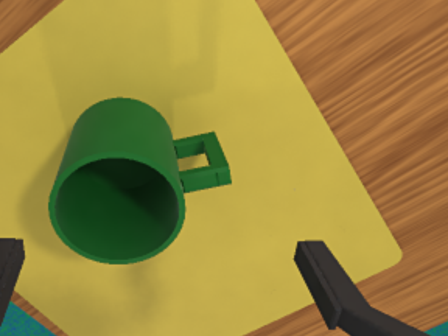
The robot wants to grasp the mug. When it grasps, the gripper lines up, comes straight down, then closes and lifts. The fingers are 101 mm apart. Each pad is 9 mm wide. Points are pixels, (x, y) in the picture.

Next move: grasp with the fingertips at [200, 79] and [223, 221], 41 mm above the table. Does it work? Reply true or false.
true
